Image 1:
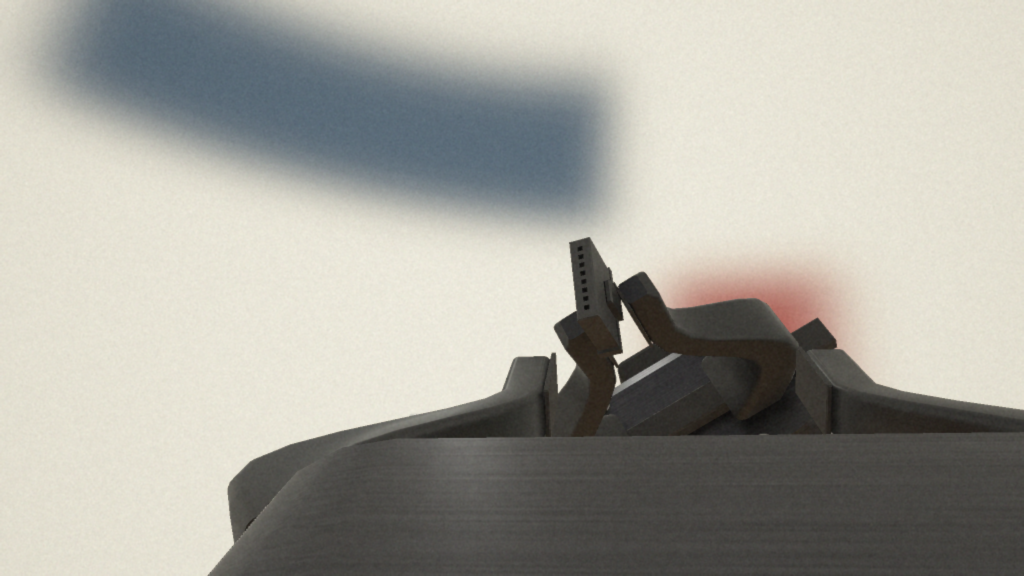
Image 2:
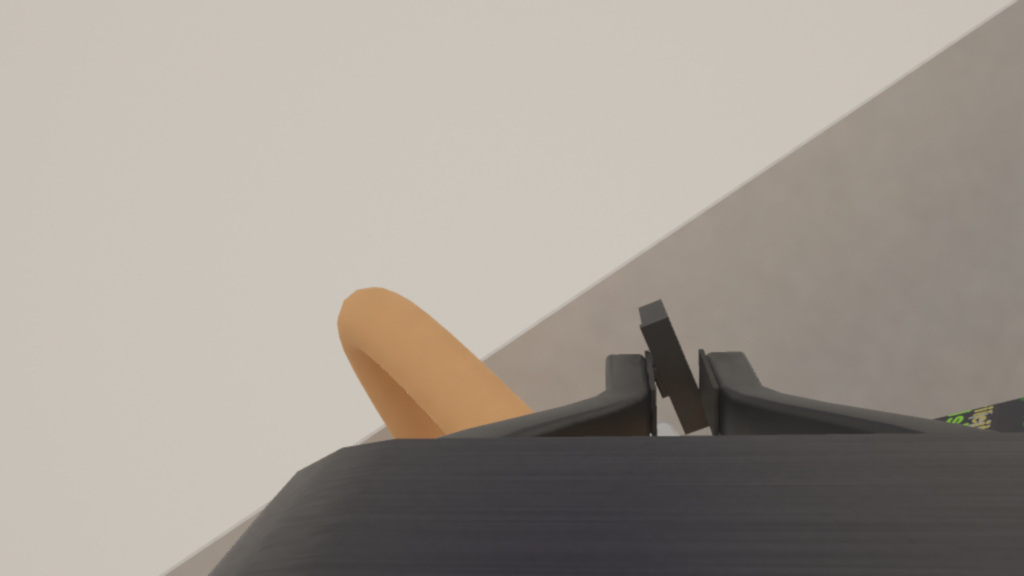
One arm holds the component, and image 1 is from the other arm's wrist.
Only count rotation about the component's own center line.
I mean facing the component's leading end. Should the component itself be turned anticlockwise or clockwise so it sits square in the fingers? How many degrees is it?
anticlockwise, 20.6 deg
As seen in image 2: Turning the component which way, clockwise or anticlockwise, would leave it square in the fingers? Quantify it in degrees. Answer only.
clockwise, 20.6 deg
